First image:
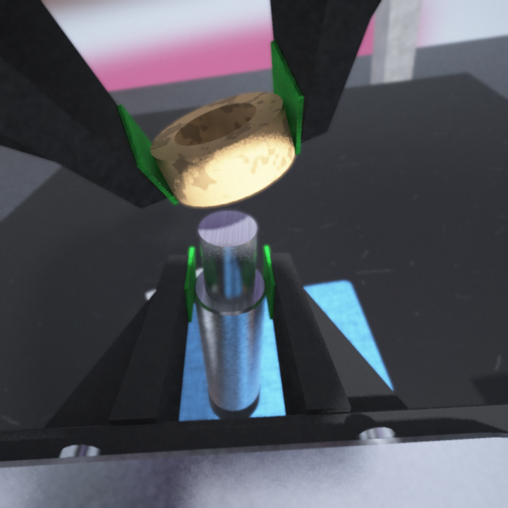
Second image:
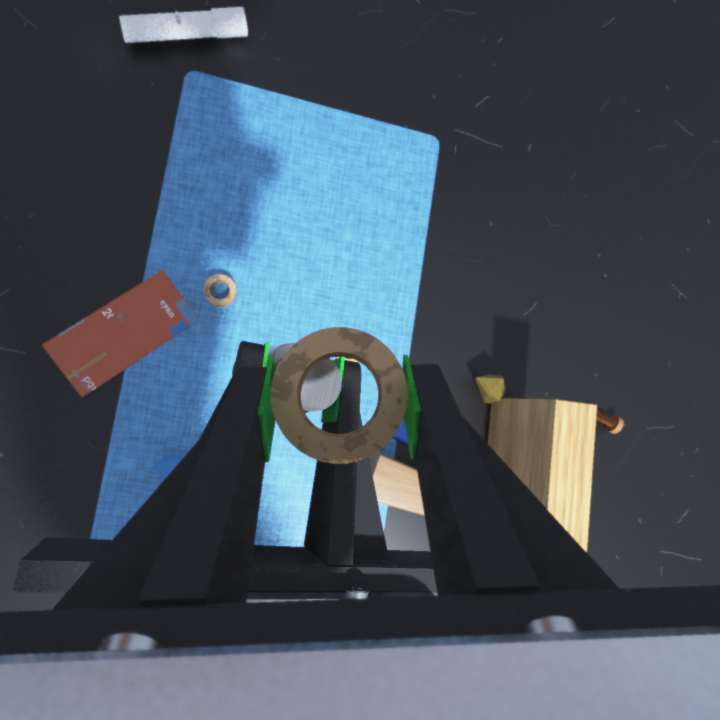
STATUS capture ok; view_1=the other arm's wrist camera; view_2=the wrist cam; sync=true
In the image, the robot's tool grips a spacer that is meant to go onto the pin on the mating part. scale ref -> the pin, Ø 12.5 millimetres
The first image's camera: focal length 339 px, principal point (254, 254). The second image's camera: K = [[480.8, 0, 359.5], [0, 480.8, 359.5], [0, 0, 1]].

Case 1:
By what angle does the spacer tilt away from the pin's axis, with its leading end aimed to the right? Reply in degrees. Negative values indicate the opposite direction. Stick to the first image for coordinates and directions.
19

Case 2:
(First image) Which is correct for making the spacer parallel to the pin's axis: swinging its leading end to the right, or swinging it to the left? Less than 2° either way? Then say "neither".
left

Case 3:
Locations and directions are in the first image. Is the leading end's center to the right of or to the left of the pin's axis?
right

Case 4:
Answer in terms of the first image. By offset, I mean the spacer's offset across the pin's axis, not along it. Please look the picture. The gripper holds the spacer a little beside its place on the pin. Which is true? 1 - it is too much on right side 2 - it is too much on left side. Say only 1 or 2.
1

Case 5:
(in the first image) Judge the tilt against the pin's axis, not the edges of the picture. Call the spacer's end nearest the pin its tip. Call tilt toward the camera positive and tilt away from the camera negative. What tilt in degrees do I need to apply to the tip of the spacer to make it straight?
-2°

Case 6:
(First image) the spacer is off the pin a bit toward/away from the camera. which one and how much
toward, 2 mm

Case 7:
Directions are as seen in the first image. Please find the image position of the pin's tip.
(227, 227)

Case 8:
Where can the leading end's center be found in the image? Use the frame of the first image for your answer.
(232, 168)

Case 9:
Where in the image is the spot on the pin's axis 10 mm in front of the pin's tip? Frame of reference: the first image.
(226, 186)

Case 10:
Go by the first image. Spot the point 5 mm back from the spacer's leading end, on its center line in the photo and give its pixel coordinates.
(222, 143)

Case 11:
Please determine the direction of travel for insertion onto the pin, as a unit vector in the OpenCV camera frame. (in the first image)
[-0.02, 0.74, 0.67]

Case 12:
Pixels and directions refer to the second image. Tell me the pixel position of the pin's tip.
(314, 382)

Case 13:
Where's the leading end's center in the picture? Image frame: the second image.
(339, 395)

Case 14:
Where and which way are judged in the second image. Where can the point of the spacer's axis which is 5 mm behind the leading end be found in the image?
(339, 394)

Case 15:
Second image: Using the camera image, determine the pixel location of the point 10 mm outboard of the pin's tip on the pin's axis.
(327, 384)

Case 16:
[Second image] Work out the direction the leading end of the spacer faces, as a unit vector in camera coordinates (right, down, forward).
[-0.04, 0.08, 1.00]

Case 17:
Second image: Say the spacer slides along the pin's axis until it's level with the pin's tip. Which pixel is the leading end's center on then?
(318, 390)

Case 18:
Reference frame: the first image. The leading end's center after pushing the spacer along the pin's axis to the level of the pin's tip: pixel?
(234, 231)
